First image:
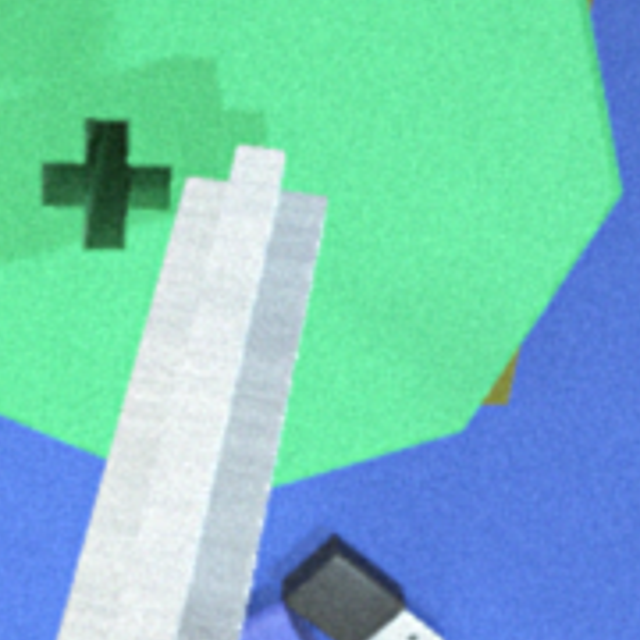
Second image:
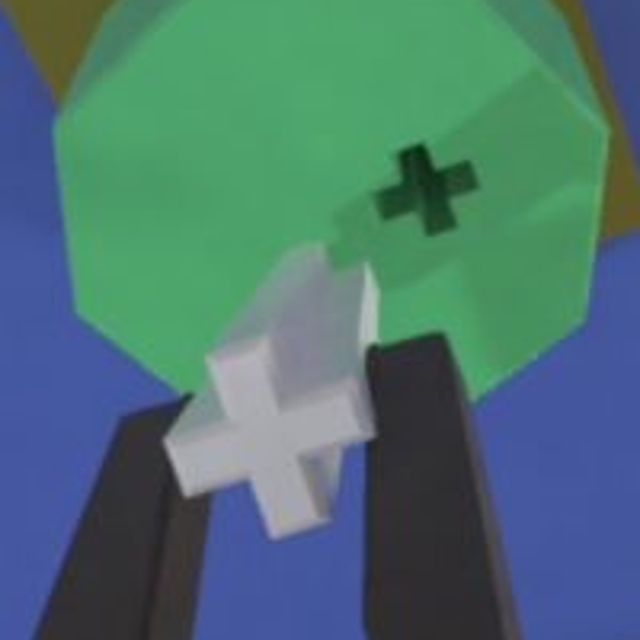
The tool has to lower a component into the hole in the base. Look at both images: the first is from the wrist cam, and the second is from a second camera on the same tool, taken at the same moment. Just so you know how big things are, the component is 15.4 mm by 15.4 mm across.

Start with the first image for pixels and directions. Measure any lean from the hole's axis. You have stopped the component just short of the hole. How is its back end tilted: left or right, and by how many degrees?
Left, 7°

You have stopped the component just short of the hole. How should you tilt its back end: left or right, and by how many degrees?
Right, 7°

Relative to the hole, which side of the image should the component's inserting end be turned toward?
Left

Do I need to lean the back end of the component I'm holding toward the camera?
Yes.

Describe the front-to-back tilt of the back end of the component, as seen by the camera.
Leaning away from the camera

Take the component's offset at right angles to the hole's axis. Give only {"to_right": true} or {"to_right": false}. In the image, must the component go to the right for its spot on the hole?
{"to_right": false}

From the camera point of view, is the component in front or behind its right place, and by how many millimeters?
In front, 4.0 mm

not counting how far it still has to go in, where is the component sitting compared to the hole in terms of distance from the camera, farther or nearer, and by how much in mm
nearer, 4.0 mm

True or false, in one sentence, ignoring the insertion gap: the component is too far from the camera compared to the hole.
False, it is not too far from the camera.
